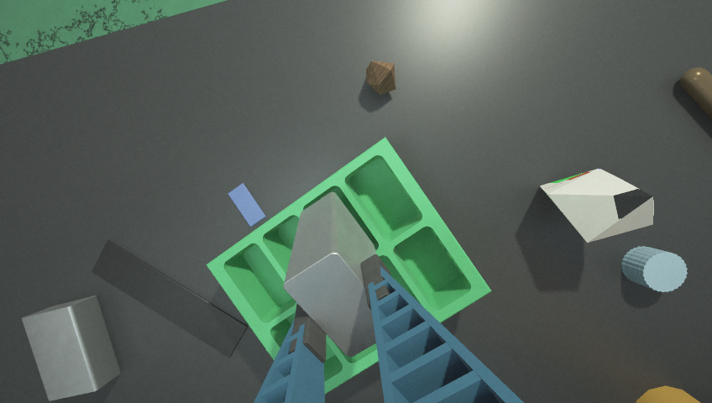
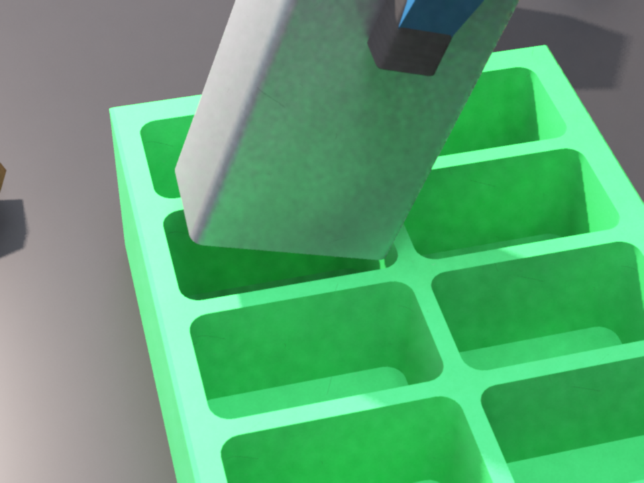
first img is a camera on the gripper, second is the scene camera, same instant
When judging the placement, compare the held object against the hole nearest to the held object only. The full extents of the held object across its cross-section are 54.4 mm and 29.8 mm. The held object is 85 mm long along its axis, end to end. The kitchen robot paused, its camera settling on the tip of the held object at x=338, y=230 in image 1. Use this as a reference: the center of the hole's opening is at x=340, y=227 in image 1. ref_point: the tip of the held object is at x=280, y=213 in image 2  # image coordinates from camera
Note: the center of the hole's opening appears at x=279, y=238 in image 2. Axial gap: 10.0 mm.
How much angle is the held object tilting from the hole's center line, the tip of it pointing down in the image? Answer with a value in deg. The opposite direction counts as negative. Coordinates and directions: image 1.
-15.9
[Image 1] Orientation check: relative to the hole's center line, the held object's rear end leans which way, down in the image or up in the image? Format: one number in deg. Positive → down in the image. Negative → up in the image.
15.9
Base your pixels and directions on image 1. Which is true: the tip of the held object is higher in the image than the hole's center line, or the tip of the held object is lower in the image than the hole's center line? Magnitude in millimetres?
Lower, 1 mm
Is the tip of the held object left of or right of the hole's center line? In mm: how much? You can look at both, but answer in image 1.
0 mm
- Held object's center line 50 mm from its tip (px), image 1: x=340, y=268
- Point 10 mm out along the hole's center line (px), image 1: x=338, y=230
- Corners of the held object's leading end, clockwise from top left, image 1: x=298, y=213, x=333, y=190, x=375, y=247, x=342, y=267
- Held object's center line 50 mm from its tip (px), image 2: x=346, y=63
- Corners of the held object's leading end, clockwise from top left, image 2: x=172, y=164, x=360, y=184, x=388, y=261, x=191, y=245
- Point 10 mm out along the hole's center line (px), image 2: x=279, y=211
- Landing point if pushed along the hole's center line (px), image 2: x=280, y=240
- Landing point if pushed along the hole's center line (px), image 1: x=340, y=228
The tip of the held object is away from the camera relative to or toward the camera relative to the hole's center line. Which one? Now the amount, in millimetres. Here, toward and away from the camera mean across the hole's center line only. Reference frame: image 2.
0 mm
